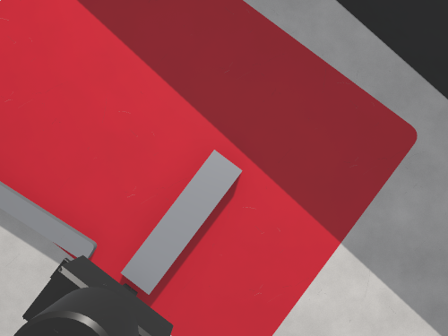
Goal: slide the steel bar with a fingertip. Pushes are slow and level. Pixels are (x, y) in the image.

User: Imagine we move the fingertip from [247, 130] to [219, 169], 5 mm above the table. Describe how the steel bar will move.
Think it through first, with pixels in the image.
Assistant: In the image, it goes mostly down.
The center of mass is at [182, 220].
The push's line passes through the center of mass.
Pushing down, through the center of mass, slides it with almost no turn.
Answer: It slides along with almost no turn.
